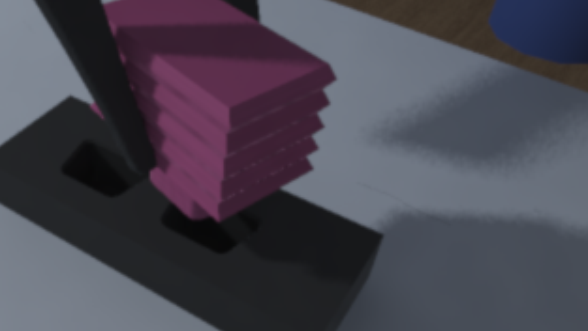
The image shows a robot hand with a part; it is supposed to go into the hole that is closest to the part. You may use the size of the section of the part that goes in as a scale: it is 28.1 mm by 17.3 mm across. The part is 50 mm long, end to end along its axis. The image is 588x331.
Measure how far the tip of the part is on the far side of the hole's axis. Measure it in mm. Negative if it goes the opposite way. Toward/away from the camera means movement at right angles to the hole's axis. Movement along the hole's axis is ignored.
0
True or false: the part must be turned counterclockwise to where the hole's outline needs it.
True
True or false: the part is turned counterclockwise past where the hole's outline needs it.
False
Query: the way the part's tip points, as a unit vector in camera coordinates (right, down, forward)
[-0.04, 0.70, 0.71]
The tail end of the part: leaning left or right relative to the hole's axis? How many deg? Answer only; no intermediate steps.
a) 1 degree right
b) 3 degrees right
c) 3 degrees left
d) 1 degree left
b
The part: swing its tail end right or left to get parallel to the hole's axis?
Left
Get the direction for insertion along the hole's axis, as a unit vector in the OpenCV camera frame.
[0.01, 0.68, 0.73]
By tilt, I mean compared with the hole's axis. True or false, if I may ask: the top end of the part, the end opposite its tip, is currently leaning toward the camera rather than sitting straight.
False
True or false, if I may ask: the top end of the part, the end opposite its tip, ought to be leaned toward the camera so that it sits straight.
True
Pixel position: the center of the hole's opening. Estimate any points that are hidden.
(207, 219)
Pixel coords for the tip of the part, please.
(192, 189)
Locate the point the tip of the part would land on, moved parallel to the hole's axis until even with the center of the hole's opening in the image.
(192, 220)
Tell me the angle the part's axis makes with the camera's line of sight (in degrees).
48 degrees
